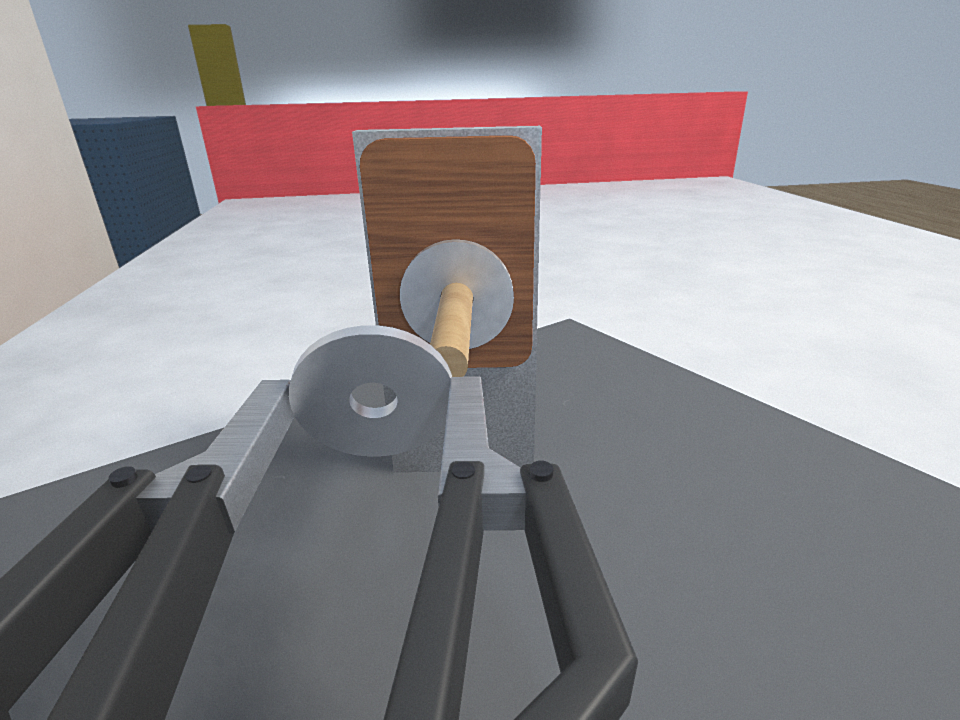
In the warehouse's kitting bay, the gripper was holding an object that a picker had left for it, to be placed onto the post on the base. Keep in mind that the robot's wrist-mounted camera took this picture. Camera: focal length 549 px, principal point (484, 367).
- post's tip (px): (446, 365)
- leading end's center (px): (374, 390)
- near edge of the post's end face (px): (452, 347)
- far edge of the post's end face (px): (441, 382)
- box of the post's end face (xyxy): [426, 346, 467, 383]
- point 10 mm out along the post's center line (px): (444, 382)
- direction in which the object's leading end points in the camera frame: [-0.11, -0.62, 0.78]
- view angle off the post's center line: 27 degrees
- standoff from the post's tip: 11.3 mm
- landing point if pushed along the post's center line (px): (381, 371)
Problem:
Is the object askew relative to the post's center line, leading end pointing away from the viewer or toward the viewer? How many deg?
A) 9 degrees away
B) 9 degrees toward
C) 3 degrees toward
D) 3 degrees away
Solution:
B
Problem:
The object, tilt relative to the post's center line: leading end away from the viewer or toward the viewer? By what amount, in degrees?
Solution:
toward, 9 degrees
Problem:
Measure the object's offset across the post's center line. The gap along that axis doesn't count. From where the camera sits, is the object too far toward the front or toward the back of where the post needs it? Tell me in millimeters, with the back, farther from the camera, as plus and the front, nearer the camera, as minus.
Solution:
+7.1 mm
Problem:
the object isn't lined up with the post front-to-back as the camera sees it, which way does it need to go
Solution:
forward, toward the camera
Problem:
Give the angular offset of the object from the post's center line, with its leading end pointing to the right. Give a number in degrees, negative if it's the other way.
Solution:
-10
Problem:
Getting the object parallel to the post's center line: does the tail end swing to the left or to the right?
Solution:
left
